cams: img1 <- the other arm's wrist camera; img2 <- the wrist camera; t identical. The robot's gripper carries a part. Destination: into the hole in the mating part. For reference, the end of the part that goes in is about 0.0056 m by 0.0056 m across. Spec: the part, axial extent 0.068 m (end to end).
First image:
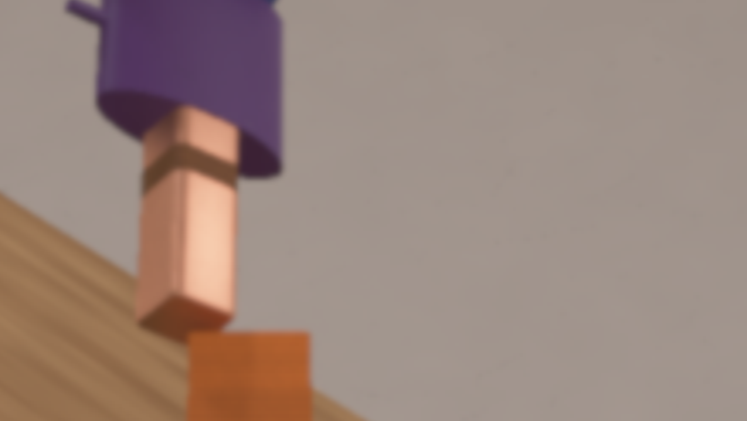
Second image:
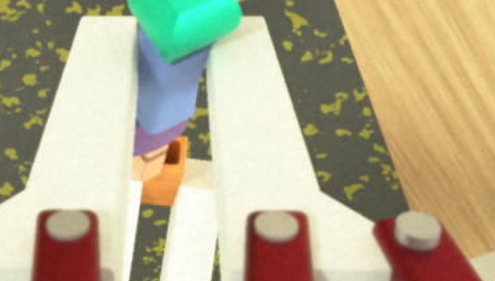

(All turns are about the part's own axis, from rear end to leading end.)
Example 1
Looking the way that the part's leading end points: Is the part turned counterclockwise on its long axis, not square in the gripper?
Yes

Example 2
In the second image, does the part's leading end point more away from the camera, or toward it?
Away

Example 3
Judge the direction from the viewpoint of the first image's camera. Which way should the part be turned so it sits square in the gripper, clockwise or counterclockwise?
Counterclockwise

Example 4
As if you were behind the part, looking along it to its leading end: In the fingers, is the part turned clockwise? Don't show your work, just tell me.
No

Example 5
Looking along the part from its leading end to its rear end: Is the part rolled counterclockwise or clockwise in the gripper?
Clockwise
